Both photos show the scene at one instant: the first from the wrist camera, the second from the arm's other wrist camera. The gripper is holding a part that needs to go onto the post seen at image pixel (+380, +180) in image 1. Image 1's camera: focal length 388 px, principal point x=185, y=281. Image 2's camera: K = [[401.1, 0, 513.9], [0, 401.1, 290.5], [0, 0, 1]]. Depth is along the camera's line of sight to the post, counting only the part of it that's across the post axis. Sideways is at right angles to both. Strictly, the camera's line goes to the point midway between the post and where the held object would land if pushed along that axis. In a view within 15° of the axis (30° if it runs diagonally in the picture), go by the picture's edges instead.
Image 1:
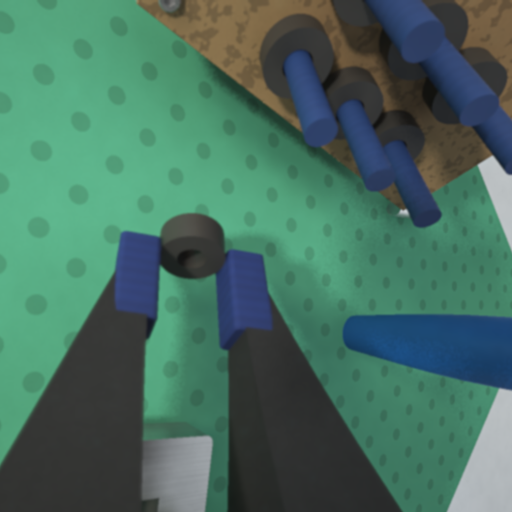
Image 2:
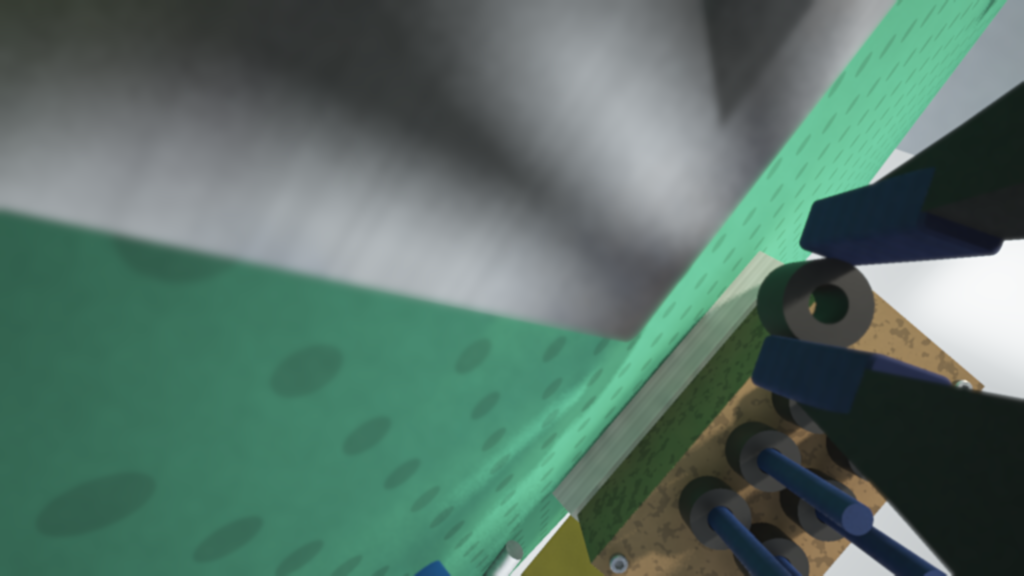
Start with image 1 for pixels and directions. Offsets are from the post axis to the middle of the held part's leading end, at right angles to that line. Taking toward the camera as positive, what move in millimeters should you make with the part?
2 mm

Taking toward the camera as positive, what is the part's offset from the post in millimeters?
-2 mm

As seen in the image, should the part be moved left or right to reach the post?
Right
